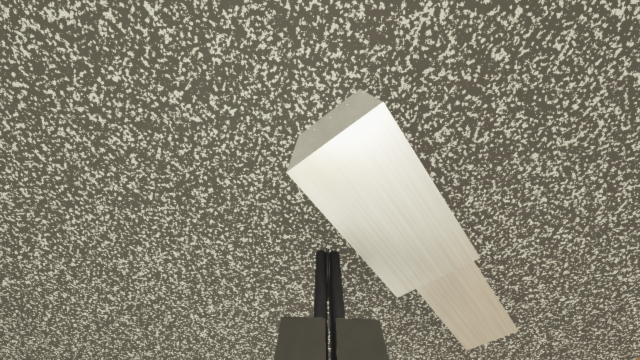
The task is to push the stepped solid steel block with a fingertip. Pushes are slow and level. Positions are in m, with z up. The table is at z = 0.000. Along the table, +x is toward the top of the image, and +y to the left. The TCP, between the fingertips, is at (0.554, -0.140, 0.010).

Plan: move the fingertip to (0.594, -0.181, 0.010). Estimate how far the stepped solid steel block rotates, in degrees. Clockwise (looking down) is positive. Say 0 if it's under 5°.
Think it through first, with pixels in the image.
The push goes from (327, 261) to (423, 191).
In the image, it goes mostly right.
The center of mass is at (407, 227). Projected to the push's height, it's at (403, 219).
The push's line passes above the center of mass.
Pushing right, above the center of mass, turns it clockwise.
Answer: 23
